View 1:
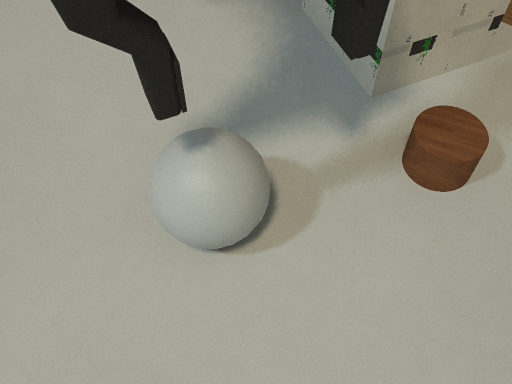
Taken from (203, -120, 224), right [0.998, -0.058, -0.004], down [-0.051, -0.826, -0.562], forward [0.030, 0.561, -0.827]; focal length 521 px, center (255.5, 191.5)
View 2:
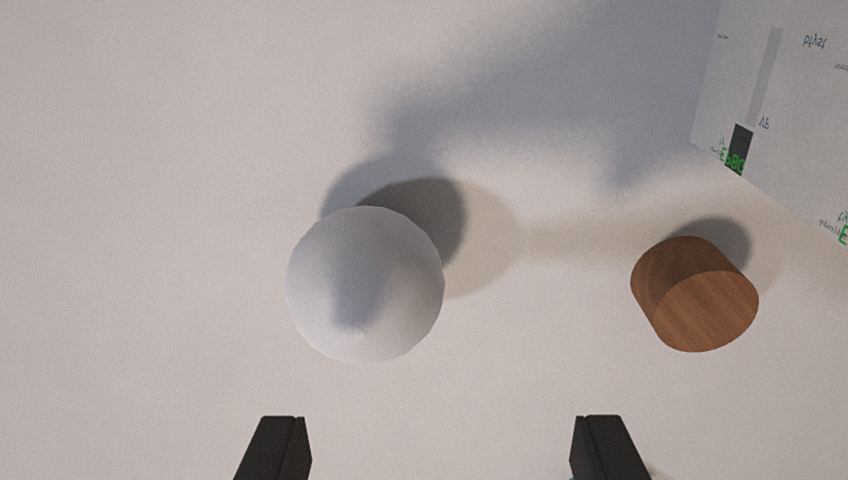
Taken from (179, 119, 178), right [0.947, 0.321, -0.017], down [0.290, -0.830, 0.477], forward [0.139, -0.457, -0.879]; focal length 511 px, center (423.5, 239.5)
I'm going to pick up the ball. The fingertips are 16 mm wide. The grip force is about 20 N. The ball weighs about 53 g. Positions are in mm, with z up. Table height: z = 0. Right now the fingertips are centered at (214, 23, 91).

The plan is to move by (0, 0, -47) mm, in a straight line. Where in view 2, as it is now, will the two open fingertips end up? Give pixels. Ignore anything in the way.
(340, 320) and (537, 318)

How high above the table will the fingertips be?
44 mm

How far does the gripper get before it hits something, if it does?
About 38 mm

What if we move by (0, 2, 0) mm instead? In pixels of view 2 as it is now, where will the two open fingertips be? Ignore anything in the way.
(310, 431) and (575, 430)

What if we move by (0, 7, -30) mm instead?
(336, 338) and (558, 336)

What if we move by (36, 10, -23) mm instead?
(458, 379) and (685, 377)
